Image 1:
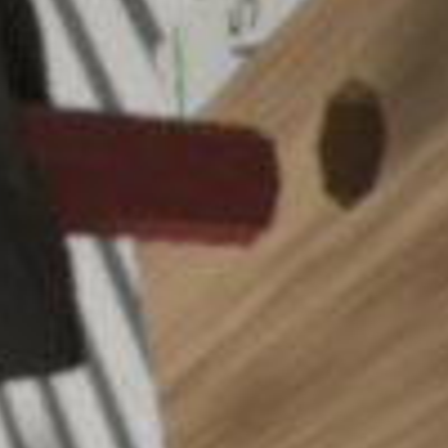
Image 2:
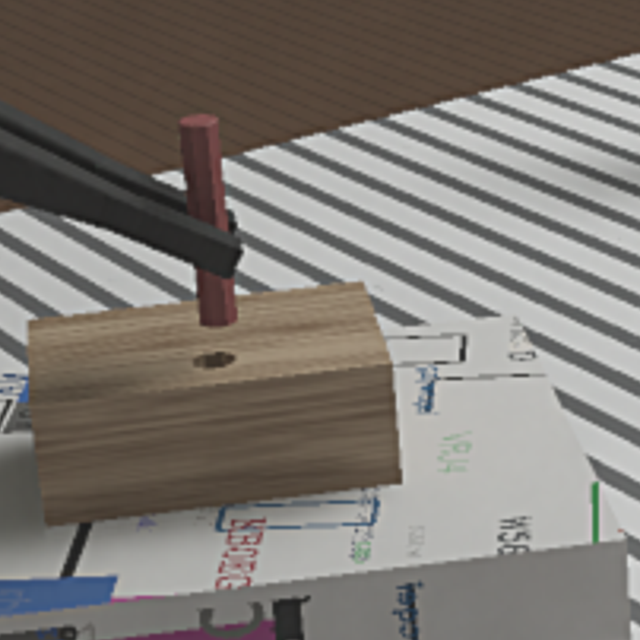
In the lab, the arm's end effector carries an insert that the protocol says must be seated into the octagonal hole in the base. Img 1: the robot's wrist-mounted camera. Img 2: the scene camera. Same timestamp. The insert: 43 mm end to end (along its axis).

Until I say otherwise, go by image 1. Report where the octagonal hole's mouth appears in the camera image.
x=350, y=143
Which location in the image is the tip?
x=255, y=187
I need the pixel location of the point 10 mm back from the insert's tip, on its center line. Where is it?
x=120, y=175
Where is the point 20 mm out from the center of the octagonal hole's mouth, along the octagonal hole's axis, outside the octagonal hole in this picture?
x=86, y=117
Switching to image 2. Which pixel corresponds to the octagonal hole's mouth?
x=214, y=360
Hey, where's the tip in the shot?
x=218, y=321
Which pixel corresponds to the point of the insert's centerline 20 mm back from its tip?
x=209, y=229
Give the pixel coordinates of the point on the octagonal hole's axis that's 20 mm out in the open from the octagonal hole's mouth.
x=204, y=268
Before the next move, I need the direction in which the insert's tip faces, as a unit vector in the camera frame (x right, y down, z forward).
[0.08, 0.91, 0.40]
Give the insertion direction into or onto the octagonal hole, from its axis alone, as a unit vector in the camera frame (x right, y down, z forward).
[0.08, 0.92, 0.39]
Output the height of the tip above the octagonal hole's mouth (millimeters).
7
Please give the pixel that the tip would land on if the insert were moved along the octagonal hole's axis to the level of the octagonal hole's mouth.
x=222, y=354
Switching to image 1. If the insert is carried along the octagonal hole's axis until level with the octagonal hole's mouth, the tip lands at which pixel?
x=344, y=194
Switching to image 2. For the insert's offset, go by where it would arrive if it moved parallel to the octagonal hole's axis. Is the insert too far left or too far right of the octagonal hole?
right
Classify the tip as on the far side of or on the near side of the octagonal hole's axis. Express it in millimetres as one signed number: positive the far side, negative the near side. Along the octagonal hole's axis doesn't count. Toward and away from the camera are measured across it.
+3
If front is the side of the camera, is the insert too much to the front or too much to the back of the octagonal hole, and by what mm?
Too much to the back, 3 mm.
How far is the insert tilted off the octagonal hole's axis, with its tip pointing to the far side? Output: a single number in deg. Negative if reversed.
0
